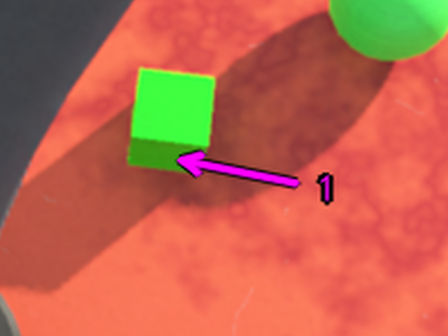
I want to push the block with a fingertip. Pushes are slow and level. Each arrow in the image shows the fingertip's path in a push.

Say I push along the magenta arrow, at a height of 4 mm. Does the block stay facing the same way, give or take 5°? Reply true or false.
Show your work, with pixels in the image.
The push goes from [295, 183] to [181, 160].
In the image, it goes mostly left.
The center of mass is at [170, 121]. Projected to the push's height, it's at [167, 132].
The push's line passes below the center of mass.
Pushing left, below the center of mass, turns it clockwise.
Answer: false
